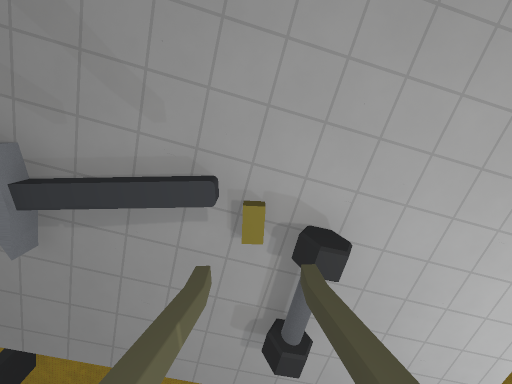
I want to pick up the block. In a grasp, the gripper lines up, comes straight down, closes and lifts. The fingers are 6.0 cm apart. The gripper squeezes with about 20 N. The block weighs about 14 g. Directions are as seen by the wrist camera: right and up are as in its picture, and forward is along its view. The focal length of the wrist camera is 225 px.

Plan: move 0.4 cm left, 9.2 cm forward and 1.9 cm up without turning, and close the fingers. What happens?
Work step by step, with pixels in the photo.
Open fingertips: [224, 226] and [280, 225]
Their height above the table: 0.9 cm
Way in: clear.
The fingers overlap it by 0.7 cm from their tips.
Width at the pads: 2.3 cm
Once gripped, the pads press on it head-on.
Weight: about 14 g
Center of mass: [253, 222], 0.4 cm horizontally from the middle of where it's gripped
The pads can hold that.
Answer: It's held firmly, and lifts cleanly.

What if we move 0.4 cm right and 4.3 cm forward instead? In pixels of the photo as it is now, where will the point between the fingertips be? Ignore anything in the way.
[260, 256]

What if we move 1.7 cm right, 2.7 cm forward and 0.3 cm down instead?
[277, 265]

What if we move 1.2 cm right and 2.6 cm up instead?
[274, 234]

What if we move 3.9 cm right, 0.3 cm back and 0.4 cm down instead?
[315, 282]

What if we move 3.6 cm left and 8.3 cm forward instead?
[221, 245]

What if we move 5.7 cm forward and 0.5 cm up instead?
[256, 246]

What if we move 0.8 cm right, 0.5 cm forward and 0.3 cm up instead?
[268, 267]

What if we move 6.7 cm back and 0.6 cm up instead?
[255, 323]
